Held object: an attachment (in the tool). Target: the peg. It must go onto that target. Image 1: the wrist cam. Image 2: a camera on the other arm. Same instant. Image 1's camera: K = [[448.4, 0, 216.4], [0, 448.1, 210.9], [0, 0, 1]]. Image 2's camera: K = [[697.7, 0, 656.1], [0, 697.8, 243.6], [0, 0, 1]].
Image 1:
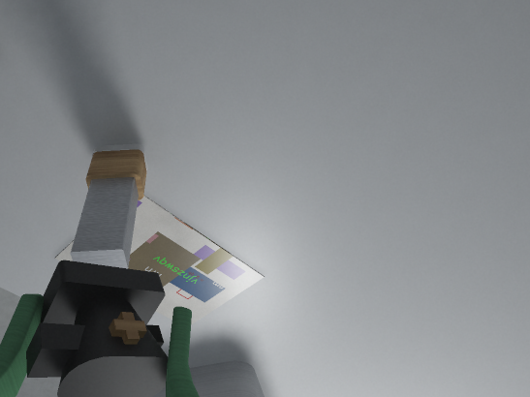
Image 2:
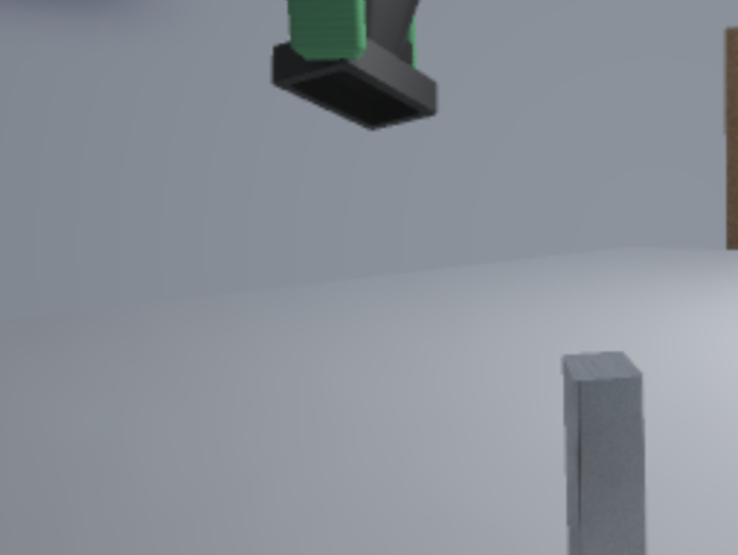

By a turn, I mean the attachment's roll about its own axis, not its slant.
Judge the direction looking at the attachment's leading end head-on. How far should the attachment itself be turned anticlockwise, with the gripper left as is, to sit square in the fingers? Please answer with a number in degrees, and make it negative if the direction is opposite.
-23
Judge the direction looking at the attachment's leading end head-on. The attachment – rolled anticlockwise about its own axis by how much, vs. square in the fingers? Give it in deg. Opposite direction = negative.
23
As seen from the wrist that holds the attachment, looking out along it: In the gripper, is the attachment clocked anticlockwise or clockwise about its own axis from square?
clockwise
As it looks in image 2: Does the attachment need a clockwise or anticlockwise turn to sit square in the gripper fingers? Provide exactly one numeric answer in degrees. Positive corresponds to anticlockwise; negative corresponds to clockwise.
-23
